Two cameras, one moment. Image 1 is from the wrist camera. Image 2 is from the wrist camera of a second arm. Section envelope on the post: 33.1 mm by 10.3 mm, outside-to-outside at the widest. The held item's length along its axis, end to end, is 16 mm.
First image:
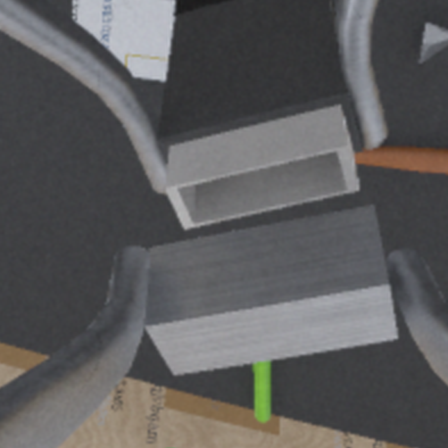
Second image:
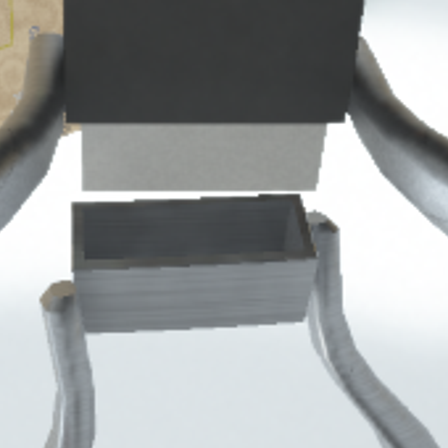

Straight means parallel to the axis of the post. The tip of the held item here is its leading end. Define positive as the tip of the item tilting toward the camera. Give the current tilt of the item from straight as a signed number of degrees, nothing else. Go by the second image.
6
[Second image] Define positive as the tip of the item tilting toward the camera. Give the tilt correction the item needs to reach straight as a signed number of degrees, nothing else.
-6
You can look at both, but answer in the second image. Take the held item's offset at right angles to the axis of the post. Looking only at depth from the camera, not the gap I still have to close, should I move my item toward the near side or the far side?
Toward the near side.
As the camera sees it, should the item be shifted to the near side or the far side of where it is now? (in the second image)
the near side
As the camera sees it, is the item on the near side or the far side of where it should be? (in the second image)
the far side
